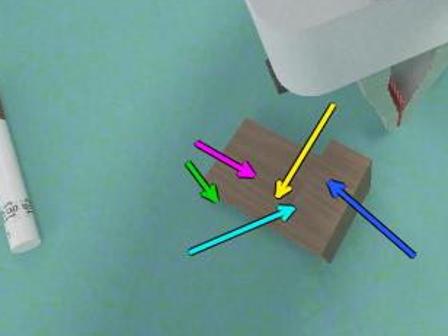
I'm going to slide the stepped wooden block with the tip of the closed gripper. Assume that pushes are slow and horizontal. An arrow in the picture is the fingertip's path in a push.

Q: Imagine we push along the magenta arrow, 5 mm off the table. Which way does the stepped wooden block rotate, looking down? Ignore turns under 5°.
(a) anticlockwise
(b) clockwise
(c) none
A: c
